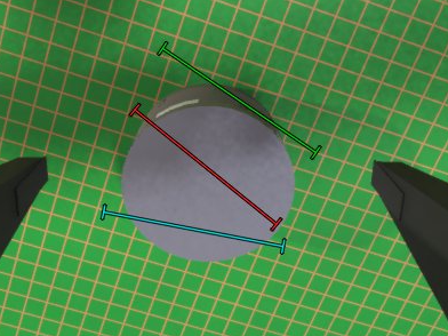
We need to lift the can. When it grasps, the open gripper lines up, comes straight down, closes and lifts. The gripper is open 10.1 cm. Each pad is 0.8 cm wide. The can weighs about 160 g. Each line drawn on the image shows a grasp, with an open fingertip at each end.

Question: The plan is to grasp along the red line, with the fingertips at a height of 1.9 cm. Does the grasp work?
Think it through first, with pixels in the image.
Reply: Open fingertips: (134, 109) and (276, 224)
Way in: clear.
The fingers overlap it by 1.6 cm from their tips.
Width at the pads: 8.4 cm
Once gripped, the pads press on it head-on.
Weight: about 160 g
Center of mass: (208, 168), 0.2 cm horizontally from the middle of where it's gripped
The pads can hold that.
Answer: Yes
